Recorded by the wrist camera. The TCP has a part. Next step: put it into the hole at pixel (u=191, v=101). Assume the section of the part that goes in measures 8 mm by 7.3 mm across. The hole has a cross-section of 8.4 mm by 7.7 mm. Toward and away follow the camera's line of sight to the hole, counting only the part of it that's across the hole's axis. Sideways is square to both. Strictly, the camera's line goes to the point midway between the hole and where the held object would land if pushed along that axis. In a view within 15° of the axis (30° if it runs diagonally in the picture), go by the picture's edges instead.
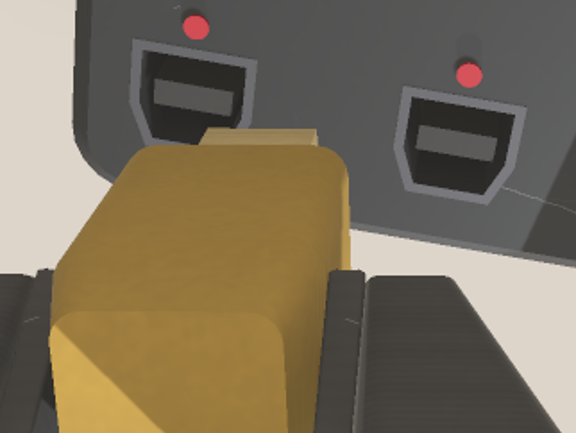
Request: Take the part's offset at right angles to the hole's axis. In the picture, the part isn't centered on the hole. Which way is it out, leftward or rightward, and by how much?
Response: Rightward, 7 mm

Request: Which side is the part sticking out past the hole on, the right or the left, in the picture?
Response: right

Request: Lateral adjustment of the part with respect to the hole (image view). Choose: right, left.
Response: Left

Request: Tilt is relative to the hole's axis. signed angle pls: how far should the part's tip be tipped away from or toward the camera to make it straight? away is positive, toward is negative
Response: -10°

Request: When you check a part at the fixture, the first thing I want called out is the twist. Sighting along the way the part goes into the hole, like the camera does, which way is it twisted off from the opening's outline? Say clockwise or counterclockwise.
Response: counterclockwise
